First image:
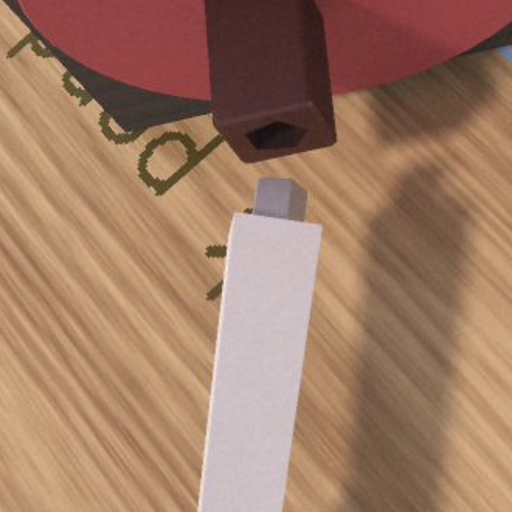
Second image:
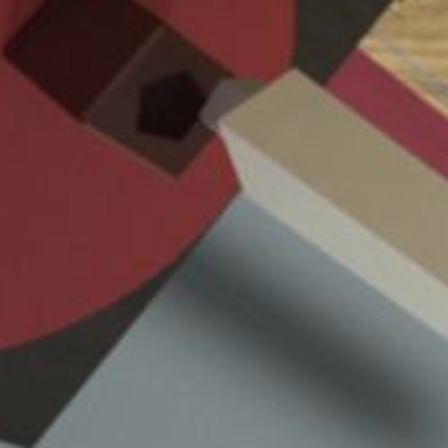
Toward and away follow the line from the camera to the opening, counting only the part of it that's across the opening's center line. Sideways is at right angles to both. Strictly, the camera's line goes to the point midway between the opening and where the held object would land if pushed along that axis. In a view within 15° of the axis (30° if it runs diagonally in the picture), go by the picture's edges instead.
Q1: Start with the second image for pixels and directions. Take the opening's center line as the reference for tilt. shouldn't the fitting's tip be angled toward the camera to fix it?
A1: no

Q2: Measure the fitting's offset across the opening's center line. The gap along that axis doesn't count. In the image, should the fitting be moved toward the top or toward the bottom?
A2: Bottom

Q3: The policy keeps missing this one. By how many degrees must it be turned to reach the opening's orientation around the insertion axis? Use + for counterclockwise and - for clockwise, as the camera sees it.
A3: 24°

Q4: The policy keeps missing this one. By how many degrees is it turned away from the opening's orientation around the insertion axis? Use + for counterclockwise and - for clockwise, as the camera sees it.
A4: -24°

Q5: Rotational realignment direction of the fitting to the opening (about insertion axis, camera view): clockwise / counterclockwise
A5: counterclockwise

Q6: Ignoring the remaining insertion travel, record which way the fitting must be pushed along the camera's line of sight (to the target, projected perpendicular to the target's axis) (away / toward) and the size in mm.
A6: Toward, 1 mm

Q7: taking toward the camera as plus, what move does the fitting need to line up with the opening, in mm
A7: +1 mm
